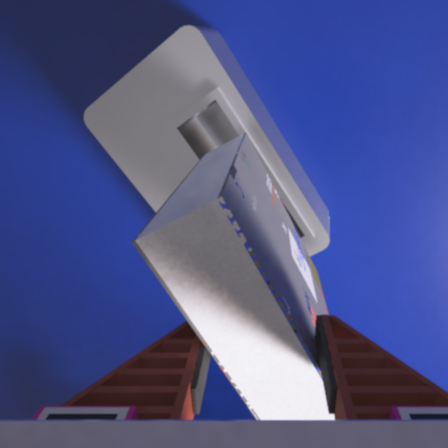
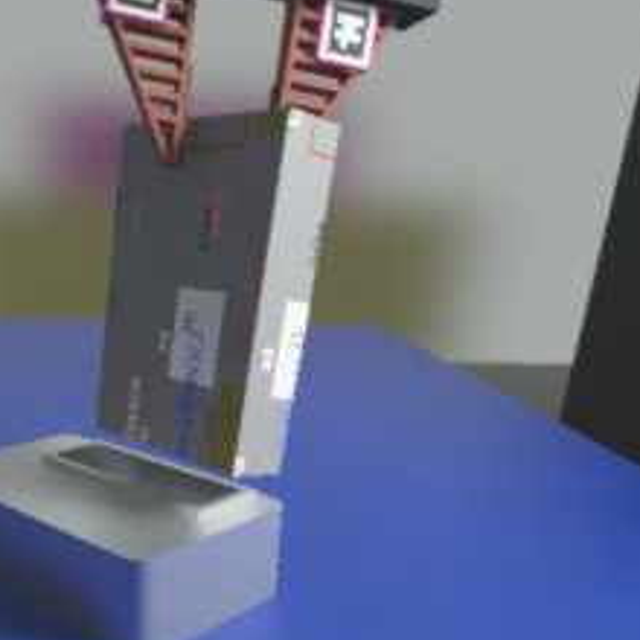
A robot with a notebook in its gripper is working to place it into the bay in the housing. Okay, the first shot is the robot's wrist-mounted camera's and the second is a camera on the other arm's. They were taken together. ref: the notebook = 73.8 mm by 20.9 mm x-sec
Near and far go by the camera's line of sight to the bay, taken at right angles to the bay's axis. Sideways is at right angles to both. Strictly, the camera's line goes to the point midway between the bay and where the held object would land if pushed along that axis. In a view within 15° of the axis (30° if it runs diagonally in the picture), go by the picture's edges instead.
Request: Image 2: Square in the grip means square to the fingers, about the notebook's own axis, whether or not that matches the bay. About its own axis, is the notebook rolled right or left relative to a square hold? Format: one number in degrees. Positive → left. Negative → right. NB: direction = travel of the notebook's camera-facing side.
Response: -27
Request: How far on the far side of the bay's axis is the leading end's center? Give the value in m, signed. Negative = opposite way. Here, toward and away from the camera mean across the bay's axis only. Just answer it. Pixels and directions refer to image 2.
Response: -0.0089
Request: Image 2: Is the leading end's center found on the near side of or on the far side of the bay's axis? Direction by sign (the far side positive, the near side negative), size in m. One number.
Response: -0.0089
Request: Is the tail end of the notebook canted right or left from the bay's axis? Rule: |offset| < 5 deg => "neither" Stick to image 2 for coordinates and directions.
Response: right
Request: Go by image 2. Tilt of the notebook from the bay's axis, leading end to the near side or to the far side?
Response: near side
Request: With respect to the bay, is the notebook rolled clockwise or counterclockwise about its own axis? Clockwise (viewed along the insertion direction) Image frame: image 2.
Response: clockwise
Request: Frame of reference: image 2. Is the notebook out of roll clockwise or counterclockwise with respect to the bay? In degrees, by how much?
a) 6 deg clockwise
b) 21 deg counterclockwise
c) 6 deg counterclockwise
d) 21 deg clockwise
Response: a
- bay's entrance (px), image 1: (243, 184)
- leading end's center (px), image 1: (264, 217)
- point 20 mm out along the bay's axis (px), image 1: (235, 199)
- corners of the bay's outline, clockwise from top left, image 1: (176, 128), (215, 99), (305, 235), (267, 255)
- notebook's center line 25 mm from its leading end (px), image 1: (263, 236)
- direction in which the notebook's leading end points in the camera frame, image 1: [0.00, -0.42, 0.91]
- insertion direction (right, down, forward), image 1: [0.13, -0.48, 0.86]
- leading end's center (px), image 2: (180, 449)
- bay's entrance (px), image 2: (143, 471)
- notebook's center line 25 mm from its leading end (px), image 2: (190, 375)
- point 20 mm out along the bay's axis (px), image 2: (143, 416)
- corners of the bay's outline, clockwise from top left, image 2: (53, 454), (98, 443), (243, 489), (198, 505)
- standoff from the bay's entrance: 0.0110 m
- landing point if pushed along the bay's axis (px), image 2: (180, 479)
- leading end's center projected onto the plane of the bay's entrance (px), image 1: (267, 208)
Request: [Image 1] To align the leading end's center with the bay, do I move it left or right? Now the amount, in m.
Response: 0.0148 m left
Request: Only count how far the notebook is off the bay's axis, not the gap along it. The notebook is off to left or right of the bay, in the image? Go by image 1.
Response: Right
